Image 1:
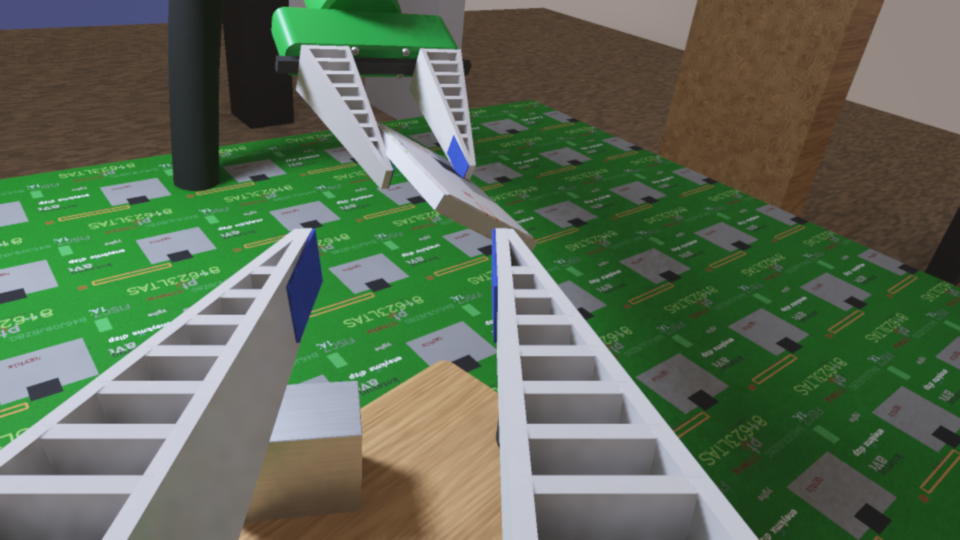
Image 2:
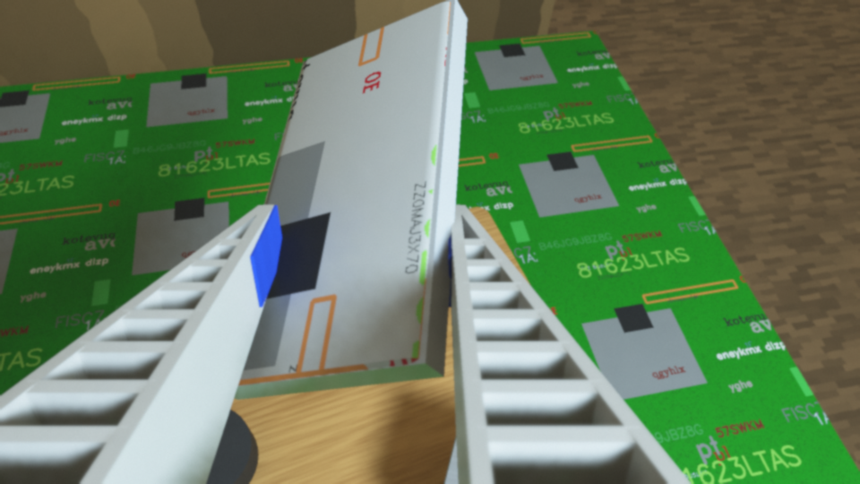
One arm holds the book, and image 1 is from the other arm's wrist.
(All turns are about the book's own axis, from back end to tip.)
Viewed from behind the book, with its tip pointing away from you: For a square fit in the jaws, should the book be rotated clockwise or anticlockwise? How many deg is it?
Clockwise, 28°
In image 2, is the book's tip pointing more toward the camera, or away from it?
Away
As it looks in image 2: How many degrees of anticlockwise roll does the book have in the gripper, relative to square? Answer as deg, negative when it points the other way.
28
